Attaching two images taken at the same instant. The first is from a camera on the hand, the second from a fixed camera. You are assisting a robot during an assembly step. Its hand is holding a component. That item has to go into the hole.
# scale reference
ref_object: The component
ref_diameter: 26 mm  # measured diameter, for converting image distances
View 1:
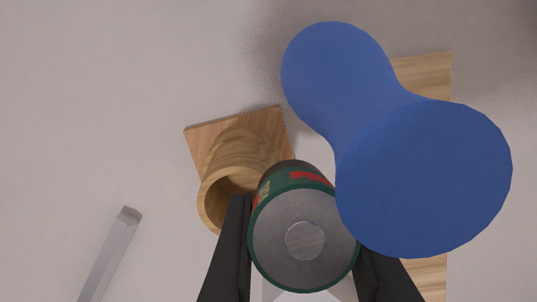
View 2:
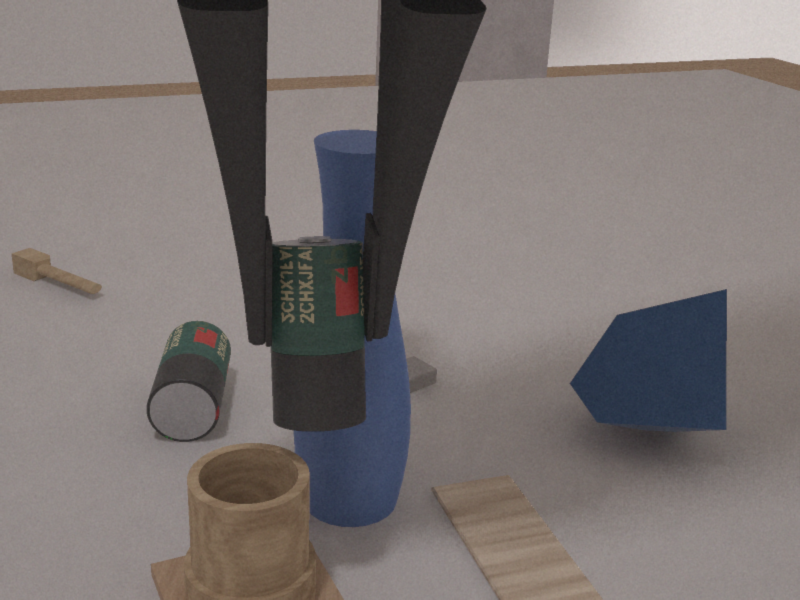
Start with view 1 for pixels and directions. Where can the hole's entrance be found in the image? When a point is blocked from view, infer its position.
(238,205)
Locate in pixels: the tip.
(292,195)
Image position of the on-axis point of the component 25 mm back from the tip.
(297,212)
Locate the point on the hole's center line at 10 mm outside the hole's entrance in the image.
(236,218)
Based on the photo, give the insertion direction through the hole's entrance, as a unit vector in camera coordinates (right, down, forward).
[0.00, -0.36, 0.93]
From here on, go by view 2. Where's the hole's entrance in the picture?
(248,475)
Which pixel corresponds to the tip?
(319,420)
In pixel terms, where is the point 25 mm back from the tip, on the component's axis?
(317,332)
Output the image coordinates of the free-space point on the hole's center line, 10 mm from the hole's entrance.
(248,443)
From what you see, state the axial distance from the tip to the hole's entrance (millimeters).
10
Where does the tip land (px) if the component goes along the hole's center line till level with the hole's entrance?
(319,451)
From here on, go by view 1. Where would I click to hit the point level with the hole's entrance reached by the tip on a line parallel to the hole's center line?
(291,182)
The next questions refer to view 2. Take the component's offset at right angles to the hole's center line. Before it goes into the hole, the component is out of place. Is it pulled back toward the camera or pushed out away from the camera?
Pushed out
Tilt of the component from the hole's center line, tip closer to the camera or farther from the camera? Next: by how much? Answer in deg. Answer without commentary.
16° closer
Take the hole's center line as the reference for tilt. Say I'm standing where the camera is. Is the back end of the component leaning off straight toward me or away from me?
Away
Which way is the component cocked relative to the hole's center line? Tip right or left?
right
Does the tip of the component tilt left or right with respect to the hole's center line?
right
